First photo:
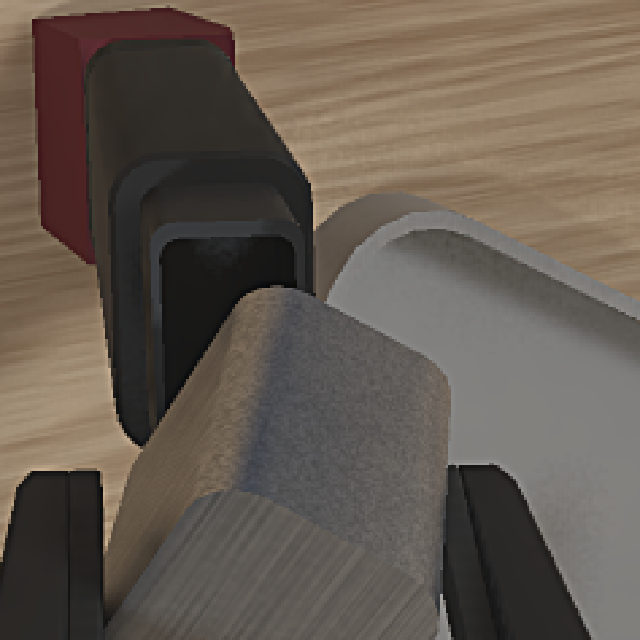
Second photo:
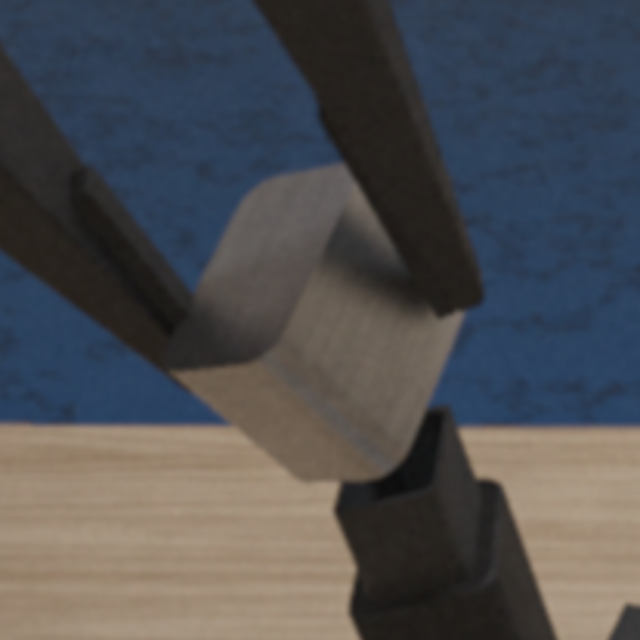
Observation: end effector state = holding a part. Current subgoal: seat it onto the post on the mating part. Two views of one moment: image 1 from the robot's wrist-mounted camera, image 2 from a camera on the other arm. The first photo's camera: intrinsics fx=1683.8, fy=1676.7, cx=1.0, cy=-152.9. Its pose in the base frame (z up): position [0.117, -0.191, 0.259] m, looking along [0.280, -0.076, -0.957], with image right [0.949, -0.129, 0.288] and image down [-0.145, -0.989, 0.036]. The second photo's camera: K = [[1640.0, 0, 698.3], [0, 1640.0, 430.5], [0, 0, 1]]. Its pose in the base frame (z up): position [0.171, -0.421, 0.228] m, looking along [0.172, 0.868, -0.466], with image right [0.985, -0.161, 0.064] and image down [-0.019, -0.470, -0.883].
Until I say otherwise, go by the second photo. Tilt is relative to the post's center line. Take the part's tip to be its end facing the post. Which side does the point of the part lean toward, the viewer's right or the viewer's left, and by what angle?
The viewer's right, 20°

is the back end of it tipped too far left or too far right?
left

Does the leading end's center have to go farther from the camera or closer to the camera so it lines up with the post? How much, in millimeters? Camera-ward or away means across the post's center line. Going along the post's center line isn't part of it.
farther, 3.6 mm

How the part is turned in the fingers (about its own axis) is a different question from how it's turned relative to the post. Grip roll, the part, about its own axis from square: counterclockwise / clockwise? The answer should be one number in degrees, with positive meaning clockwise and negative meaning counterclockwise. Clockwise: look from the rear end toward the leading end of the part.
27

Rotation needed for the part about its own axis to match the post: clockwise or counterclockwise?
counterclockwise

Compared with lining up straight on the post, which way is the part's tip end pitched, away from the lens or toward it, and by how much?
Away from the lens, 14°

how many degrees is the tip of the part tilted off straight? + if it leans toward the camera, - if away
-14°
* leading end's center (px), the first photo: (282, 440)
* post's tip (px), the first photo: (230, 352)
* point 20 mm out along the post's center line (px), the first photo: (264, 450)
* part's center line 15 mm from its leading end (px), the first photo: (256, 587)
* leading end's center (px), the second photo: (381, 384)
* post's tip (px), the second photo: (394, 457)
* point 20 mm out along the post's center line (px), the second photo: (336, 309)
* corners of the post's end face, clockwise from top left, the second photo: (353, 426), (451, 401), (438, 491), (330, 518)
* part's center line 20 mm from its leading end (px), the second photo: (269, 275)
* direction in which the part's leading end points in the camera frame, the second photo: [0.46, 0.56, 0.69]
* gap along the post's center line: 10.9 mm
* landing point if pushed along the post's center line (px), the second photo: (412, 464)
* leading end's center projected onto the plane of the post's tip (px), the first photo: (263, 387)
